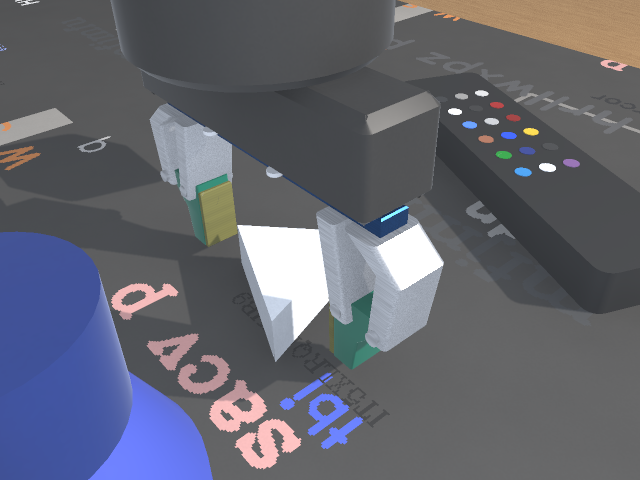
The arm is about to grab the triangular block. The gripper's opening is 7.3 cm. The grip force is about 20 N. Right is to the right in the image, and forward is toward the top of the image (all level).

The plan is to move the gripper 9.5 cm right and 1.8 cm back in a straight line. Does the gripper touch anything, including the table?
Yes.
